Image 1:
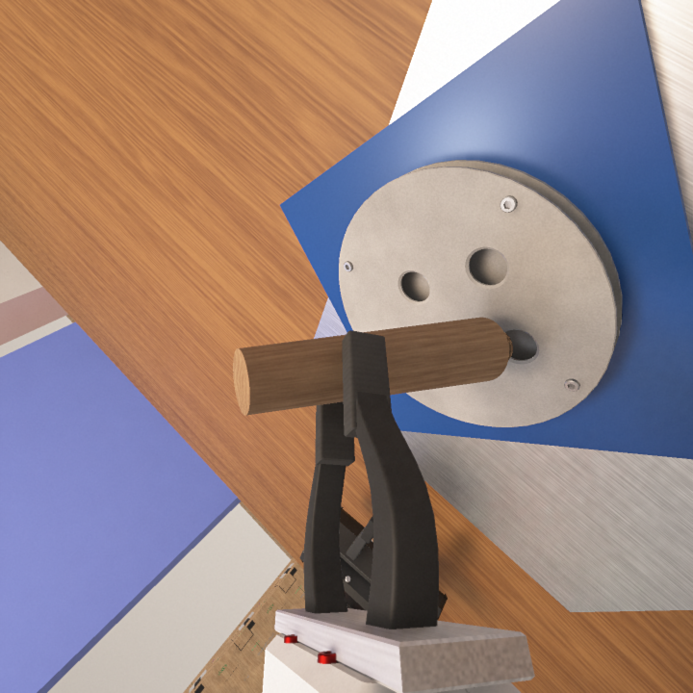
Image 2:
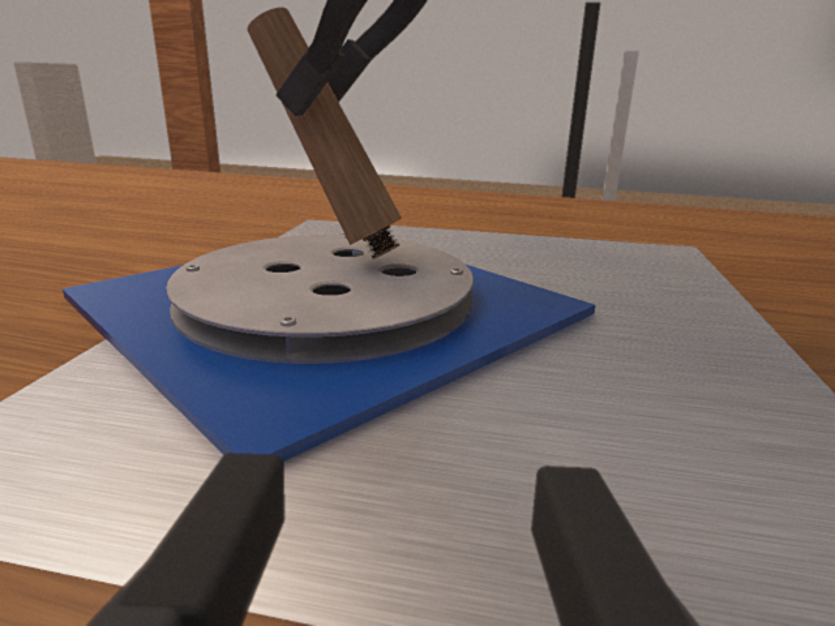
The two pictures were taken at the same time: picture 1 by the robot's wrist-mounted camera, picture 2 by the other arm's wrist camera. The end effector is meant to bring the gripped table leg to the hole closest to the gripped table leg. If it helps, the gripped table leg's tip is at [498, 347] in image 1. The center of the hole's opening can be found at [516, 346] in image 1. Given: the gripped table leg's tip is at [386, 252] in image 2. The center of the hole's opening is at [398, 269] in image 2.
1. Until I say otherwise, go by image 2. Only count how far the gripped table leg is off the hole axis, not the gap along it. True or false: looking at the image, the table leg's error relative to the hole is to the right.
False

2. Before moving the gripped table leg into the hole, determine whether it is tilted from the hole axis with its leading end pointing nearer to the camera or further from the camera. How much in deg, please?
Nearer, 13°

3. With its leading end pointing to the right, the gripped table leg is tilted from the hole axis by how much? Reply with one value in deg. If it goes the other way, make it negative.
28

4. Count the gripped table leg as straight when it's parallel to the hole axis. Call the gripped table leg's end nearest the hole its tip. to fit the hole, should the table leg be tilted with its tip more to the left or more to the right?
left

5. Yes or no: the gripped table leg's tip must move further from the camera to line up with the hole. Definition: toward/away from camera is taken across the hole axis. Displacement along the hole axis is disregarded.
No

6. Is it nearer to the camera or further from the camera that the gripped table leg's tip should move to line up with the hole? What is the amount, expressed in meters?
Nearer, 0.0018 m
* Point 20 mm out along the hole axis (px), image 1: [500, 371]
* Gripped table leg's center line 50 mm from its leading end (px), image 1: [411, 358]
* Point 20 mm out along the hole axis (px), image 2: [399, 229]
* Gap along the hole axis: 0.0083 m
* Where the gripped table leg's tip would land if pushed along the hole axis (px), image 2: [386, 268]
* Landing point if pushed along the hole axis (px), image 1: [505, 337]

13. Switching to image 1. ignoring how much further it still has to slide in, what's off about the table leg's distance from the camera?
it's too close

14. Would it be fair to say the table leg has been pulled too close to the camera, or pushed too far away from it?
pulled

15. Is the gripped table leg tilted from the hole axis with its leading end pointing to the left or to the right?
Right
